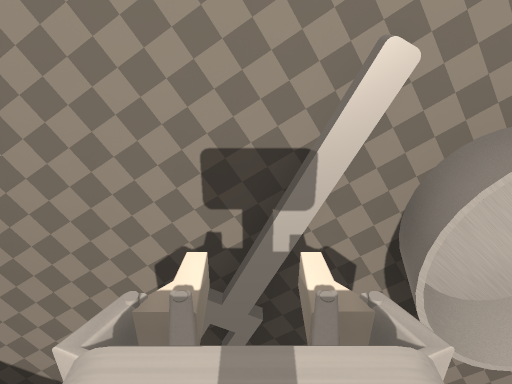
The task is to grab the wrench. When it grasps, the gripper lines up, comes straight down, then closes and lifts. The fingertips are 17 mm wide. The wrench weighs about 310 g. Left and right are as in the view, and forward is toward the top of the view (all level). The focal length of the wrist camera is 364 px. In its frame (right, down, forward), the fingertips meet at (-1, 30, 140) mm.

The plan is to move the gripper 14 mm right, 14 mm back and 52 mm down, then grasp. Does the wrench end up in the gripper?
Yes.

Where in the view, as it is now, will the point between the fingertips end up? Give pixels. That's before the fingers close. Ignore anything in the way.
(280, 226)

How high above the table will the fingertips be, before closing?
5 mm

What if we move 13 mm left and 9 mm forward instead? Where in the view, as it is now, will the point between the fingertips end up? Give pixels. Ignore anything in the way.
(219, 249)

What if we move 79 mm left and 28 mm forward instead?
(27, 206)

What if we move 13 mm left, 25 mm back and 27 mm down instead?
(227, 273)

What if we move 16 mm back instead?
(254, 299)

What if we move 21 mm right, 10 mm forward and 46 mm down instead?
(297, 192)

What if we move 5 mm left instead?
(241, 269)
